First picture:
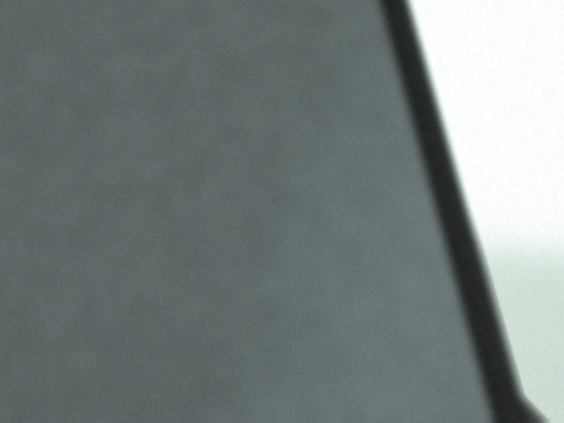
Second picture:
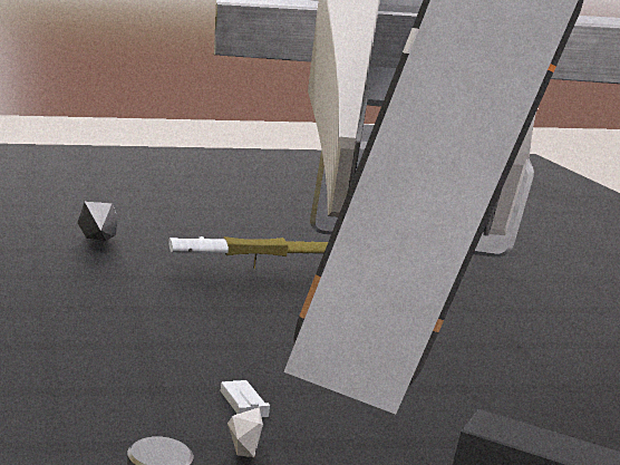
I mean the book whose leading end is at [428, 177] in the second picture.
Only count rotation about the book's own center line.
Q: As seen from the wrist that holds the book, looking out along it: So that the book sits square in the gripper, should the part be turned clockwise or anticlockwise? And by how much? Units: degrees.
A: 12° clockwise
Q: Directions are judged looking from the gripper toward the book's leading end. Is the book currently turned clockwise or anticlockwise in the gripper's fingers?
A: anticlockwise
